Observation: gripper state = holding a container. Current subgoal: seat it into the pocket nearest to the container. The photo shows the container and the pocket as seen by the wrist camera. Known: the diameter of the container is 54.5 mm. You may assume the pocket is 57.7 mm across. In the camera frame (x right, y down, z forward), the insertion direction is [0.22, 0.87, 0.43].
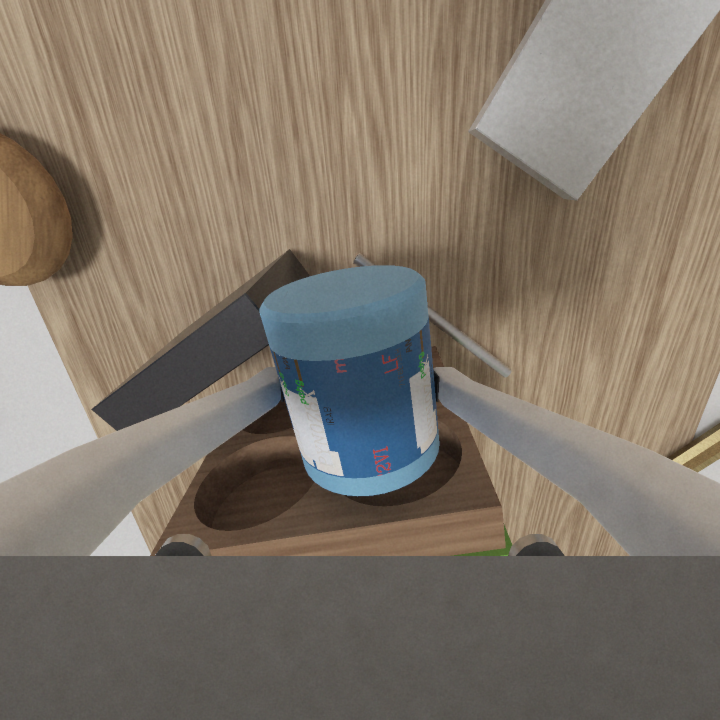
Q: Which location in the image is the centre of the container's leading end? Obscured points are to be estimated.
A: [371, 448]

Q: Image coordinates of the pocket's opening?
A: [393, 453]

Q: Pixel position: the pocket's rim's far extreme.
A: [382, 417]

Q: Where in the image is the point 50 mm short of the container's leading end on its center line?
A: [349, 335]

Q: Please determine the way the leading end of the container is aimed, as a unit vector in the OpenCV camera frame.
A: [0.16, 0.88, 0.44]

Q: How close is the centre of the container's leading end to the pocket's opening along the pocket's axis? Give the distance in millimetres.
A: 10.8 mm

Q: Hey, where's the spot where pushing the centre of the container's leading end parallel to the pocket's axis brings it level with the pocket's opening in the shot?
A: [376, 468]

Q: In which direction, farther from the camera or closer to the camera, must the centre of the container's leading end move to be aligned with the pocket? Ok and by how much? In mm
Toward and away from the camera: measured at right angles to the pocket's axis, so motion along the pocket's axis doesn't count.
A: farther, 6.7 mm

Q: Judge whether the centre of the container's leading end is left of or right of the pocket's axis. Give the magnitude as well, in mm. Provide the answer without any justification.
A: left, 8.5 mm

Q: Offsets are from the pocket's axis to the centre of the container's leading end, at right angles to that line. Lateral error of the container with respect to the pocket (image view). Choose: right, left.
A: Left

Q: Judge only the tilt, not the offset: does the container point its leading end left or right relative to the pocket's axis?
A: left

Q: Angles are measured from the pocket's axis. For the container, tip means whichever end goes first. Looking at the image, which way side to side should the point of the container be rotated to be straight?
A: Right
